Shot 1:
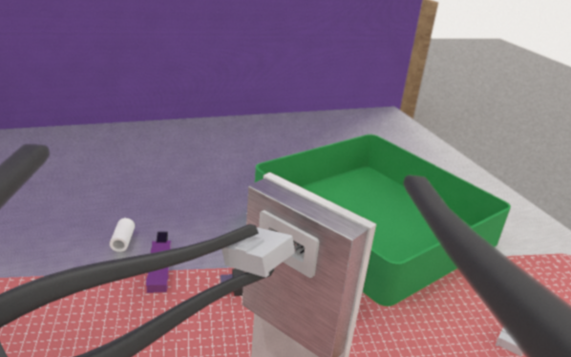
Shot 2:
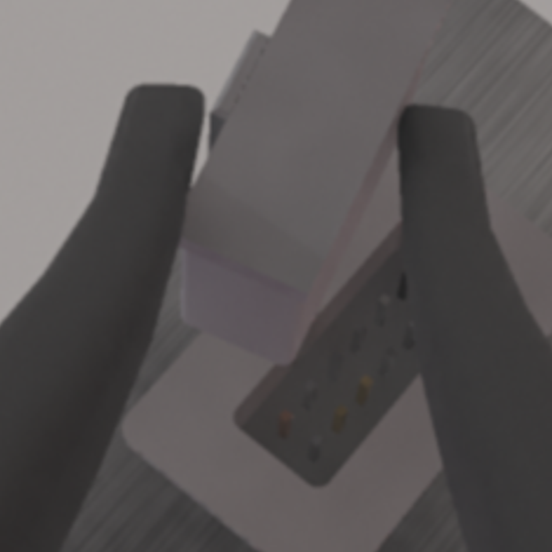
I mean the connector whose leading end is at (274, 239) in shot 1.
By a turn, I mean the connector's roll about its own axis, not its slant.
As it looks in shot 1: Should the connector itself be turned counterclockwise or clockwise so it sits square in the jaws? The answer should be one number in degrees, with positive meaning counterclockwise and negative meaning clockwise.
21
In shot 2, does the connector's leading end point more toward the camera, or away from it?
away
